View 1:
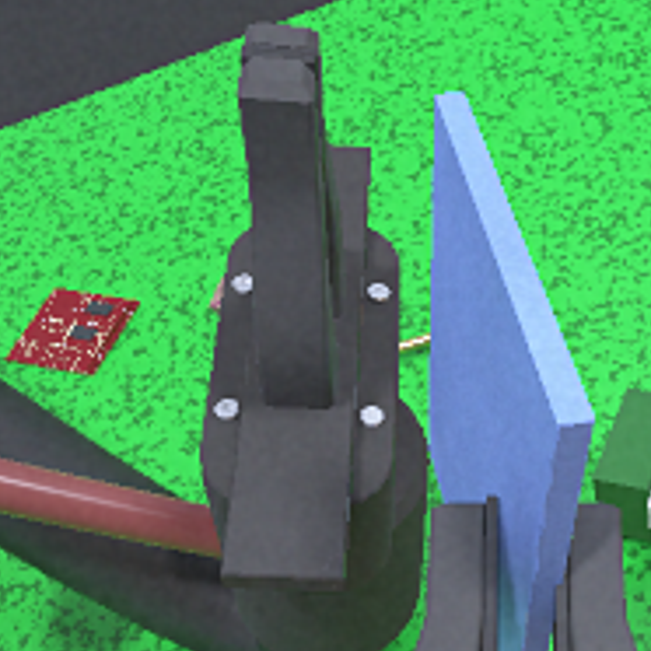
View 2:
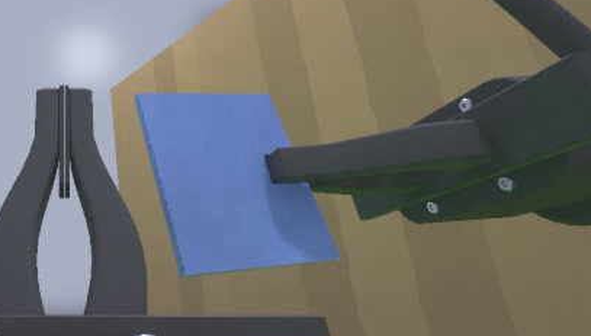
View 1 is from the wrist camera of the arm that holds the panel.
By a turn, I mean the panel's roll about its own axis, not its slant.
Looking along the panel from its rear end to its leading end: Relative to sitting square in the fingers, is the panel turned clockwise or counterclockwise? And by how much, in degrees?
5.1° clockwise

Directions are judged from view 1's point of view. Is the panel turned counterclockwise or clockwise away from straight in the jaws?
clockwise

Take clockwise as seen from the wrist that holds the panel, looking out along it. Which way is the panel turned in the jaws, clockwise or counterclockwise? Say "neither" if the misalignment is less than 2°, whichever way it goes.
clockwise

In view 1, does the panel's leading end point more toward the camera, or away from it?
away
